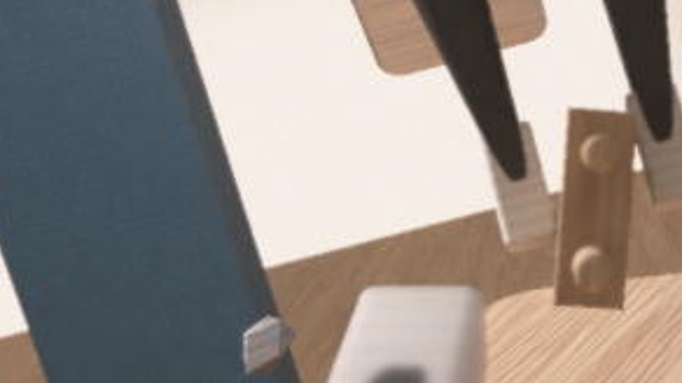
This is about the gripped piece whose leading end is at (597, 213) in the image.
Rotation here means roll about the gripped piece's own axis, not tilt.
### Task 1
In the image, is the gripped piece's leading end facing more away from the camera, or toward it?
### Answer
toward
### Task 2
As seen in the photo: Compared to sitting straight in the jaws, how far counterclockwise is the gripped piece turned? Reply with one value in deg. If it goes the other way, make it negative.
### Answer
-19
